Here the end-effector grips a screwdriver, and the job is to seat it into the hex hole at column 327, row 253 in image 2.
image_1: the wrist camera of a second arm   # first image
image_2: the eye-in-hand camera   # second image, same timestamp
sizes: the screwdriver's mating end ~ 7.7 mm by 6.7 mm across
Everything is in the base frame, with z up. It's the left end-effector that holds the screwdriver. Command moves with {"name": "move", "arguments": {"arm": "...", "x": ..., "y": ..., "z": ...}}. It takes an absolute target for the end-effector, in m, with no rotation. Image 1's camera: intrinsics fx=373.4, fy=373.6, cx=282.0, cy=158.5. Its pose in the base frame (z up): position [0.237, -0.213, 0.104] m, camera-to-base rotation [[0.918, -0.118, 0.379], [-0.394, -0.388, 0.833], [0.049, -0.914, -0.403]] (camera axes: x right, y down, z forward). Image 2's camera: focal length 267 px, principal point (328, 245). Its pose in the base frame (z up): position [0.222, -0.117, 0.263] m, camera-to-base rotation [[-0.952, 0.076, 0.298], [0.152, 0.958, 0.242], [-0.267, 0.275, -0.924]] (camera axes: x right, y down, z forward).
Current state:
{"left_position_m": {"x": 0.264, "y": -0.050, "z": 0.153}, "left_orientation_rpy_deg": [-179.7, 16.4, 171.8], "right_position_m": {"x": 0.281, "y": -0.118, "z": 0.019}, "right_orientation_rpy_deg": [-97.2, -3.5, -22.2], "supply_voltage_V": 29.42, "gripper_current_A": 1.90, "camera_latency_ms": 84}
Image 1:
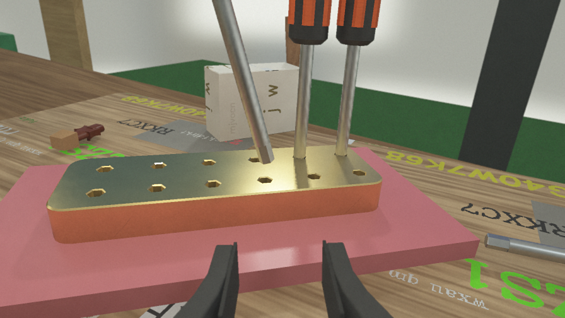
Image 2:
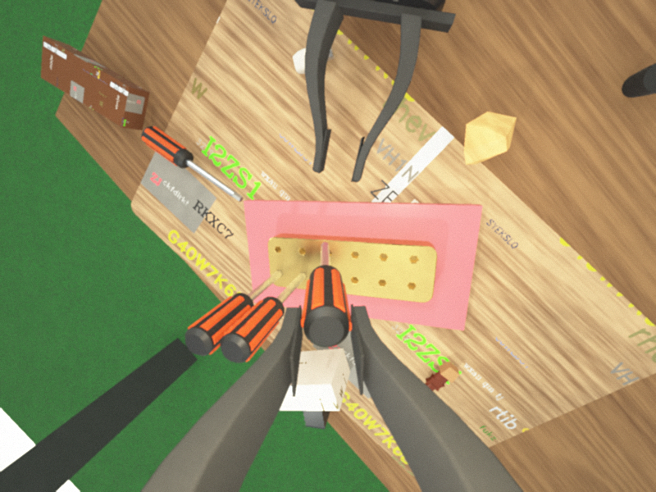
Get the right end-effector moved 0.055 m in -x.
{"name": "move", "arguments": {"arm": "right", "x": 0.226, "y": -0.118, "z": 0.019}}
